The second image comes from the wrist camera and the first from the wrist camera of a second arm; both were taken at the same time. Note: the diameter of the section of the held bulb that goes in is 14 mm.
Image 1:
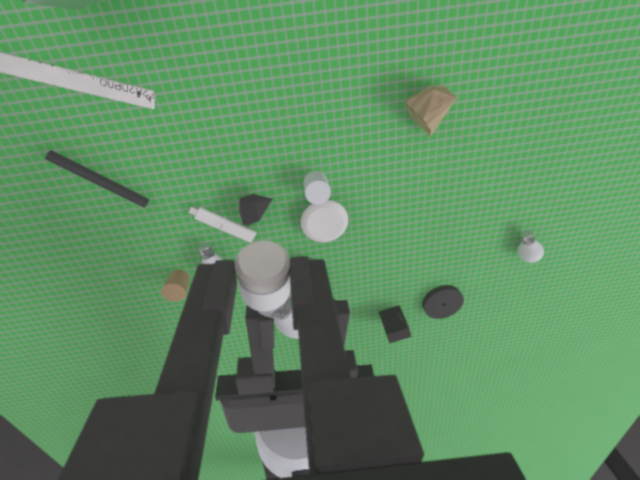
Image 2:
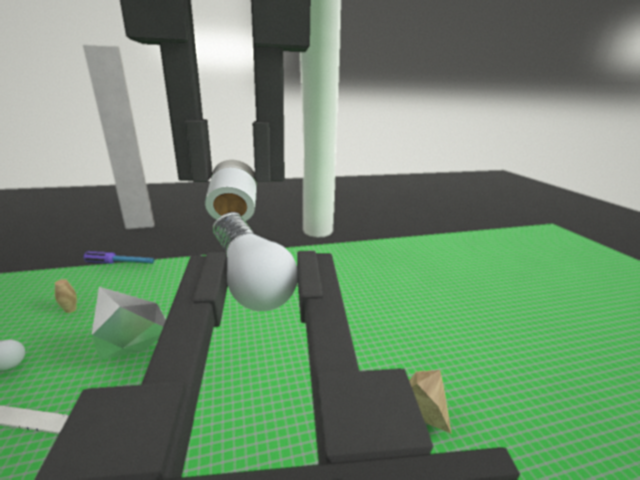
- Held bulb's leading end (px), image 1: (266,300)
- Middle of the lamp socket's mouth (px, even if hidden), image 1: (265,288)
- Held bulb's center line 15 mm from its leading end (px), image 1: (283,307)
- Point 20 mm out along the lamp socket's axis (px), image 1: (268,308)
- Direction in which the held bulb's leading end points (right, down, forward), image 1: [-0.44, -0.36, -0.82]
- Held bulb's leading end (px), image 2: (227,223)
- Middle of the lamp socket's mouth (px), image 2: (230,206)
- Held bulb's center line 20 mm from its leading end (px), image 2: (249,256)
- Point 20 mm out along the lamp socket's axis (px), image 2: (225,236)
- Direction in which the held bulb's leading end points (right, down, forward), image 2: [-0.58, -0.70, 0.42]
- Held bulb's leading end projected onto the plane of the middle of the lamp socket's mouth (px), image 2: (229,206)
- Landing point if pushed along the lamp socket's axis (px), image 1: (265,288)

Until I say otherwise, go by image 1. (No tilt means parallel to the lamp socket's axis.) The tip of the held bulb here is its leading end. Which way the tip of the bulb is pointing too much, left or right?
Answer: It points too much to the left.

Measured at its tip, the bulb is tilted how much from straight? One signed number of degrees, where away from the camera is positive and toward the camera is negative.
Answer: -7°

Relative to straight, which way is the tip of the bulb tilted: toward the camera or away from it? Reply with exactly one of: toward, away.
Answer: toward
